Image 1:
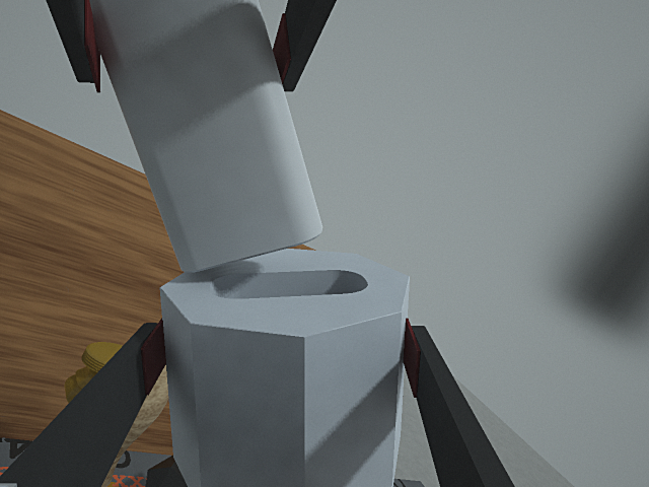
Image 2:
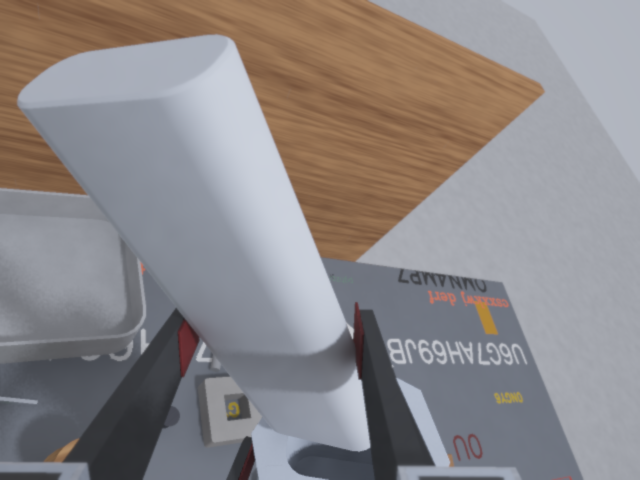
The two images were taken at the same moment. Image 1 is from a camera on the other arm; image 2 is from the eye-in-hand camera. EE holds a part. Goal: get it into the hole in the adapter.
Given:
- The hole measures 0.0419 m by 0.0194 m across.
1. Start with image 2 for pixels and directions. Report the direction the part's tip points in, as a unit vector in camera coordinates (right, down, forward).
[0.26, 0.68, 0.69]

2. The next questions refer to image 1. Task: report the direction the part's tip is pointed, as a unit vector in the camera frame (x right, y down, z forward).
[0.26, 0.93, 0.27]

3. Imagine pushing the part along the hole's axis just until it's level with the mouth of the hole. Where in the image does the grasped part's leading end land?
(253, 275)

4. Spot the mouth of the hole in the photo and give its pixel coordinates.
(289, 283)

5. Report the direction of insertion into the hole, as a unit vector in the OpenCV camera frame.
[-0.01, 0.96, 0.27]

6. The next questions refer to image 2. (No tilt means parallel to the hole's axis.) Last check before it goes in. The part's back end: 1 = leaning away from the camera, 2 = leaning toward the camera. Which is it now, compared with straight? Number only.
1

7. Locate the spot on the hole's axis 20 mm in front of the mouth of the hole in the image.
(351, 430)

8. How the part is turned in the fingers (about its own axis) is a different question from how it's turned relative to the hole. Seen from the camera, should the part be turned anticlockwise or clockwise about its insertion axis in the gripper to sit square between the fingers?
Anticlockwise

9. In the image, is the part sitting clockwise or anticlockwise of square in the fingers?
clockwise

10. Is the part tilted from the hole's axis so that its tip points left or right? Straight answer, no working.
right

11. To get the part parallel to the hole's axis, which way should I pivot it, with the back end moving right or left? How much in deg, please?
right, 16 degrees

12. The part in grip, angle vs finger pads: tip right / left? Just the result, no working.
right

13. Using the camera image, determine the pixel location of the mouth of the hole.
(348, 451)

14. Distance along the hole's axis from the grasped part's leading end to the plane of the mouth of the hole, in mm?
7.6 mm

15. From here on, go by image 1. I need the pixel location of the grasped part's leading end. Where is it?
(253, 249)

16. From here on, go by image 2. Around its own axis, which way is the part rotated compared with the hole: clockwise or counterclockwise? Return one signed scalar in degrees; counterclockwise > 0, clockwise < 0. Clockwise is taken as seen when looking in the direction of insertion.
-10

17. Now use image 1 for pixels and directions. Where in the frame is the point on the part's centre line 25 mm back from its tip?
(224, 161)

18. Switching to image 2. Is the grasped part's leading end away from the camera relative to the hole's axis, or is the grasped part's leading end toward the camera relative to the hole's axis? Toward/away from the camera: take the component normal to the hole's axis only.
away

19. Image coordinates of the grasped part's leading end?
(323, 417)

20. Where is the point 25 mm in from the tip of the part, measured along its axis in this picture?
(302, 381)

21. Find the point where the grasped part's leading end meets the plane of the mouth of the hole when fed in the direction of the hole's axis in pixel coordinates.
(323, 425)

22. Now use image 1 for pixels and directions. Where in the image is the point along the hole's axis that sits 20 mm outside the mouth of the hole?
(289, 210)

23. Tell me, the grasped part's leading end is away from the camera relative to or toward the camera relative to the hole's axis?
away

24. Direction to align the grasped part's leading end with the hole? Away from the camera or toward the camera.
toward
